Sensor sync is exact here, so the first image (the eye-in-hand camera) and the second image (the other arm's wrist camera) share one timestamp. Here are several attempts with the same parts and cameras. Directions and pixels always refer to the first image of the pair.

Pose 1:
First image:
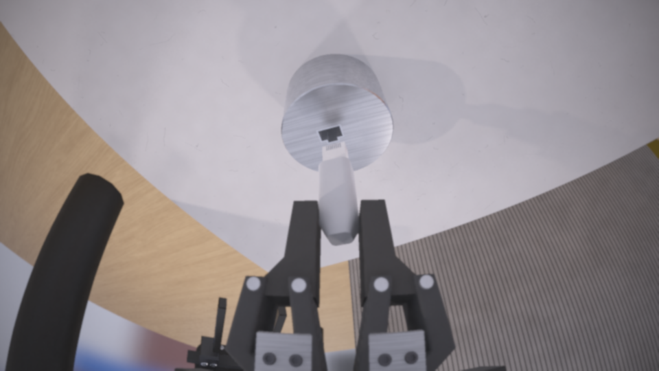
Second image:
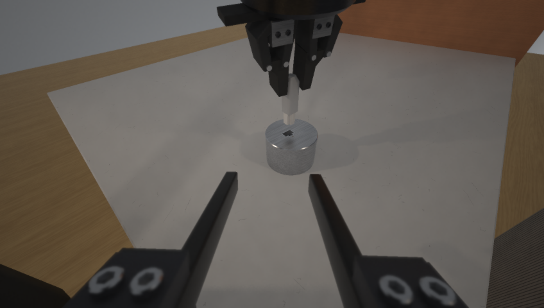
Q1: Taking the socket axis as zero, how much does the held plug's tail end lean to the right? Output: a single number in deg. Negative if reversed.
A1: -0.7
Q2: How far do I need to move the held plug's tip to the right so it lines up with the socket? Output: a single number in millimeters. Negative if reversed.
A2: -2
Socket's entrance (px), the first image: (330, 133)

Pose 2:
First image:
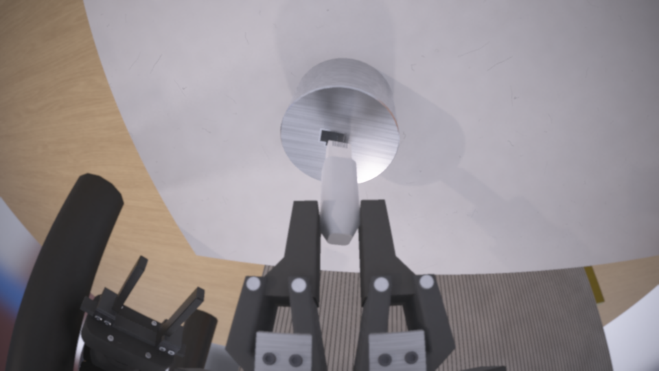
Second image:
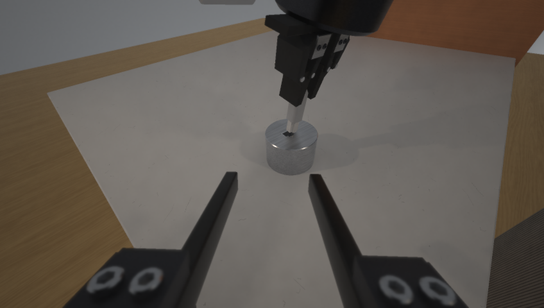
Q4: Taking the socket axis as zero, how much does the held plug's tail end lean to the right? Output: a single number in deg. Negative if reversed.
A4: 5.6
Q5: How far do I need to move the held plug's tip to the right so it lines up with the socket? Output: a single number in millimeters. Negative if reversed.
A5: -4
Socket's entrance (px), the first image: (332, 137)

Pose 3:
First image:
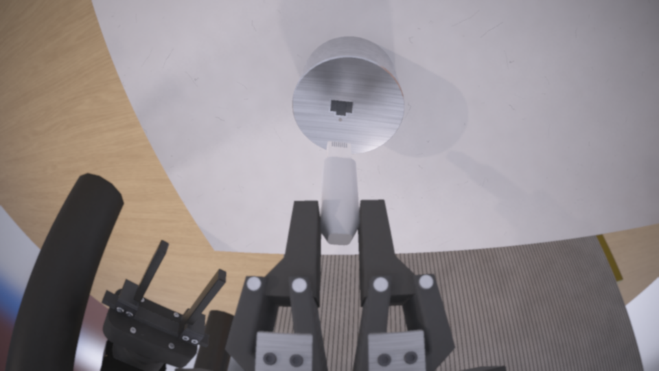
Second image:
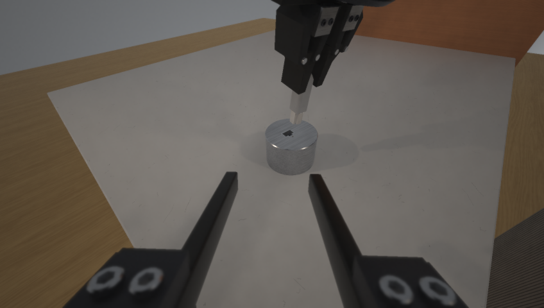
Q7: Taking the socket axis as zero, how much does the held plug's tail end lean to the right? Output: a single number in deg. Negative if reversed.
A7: 3.9
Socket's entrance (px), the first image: (341, 106)

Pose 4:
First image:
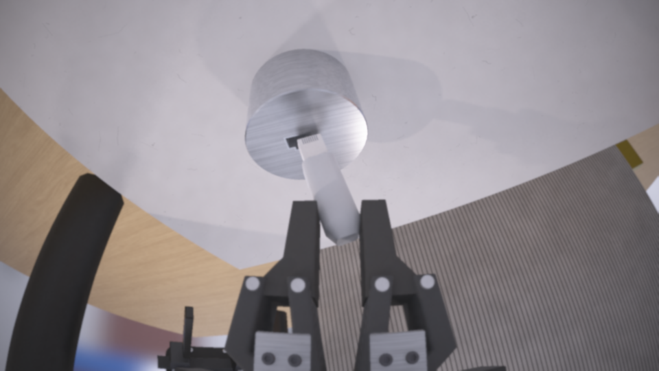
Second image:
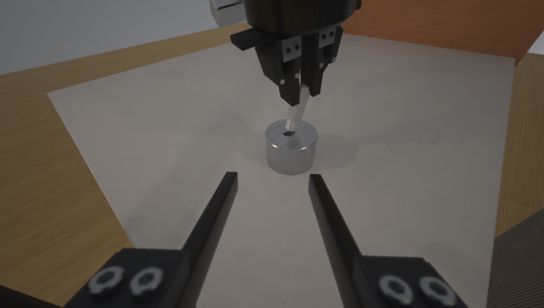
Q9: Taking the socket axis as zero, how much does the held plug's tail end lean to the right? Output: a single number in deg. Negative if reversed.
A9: 10.9
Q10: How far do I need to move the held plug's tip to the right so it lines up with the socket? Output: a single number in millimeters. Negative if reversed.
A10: -5
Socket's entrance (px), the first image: (299, 140)
